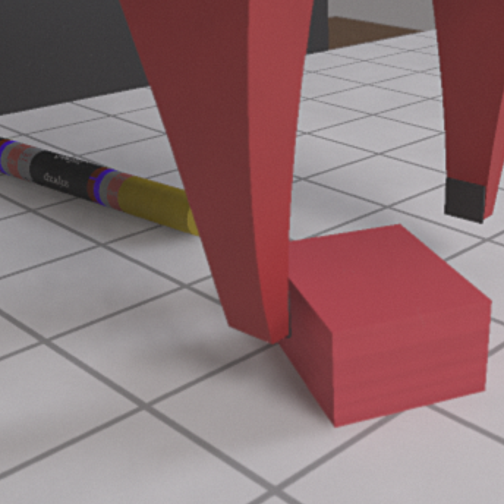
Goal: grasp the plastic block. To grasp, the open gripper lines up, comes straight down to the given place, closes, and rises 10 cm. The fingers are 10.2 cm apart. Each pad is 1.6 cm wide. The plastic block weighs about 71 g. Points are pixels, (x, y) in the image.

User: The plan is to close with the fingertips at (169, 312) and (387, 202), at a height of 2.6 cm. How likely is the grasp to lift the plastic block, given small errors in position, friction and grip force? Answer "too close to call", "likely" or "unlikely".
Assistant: unlikely
